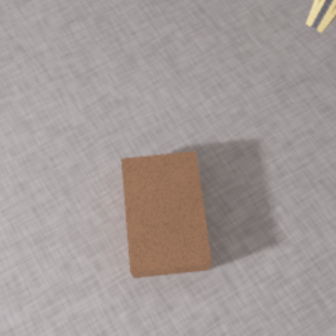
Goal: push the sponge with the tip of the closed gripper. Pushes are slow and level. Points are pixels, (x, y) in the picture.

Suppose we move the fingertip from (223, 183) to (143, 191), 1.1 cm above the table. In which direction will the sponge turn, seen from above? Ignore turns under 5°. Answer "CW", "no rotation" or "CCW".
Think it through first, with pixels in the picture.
In the picture, it goes mostly left.
The center of mass is at (164, 214).
The push's line passes above the center of mass.
Pushing left, above the center of mass, turns it counterclockwise.
Answer: CCW
